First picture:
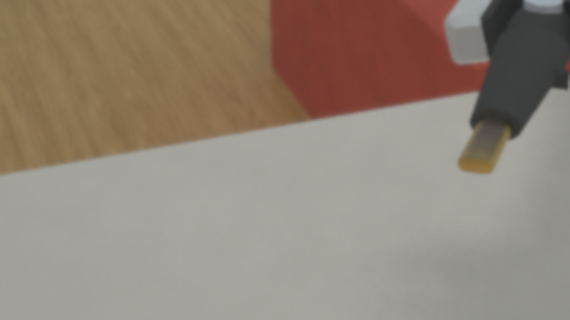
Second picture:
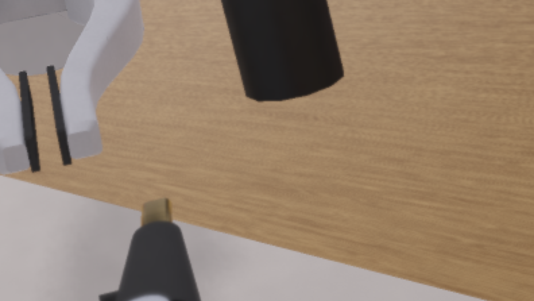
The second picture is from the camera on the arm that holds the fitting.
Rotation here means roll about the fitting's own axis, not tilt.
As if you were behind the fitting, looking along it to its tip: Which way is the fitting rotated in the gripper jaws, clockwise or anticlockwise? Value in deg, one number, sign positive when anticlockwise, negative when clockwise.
15
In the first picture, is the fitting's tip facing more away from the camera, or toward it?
toward
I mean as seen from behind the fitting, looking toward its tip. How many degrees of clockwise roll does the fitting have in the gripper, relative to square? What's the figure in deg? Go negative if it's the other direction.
-15
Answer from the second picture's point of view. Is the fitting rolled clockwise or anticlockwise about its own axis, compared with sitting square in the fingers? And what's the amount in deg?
anticlockwise, 15 deg
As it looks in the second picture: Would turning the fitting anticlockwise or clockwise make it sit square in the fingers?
clockwise
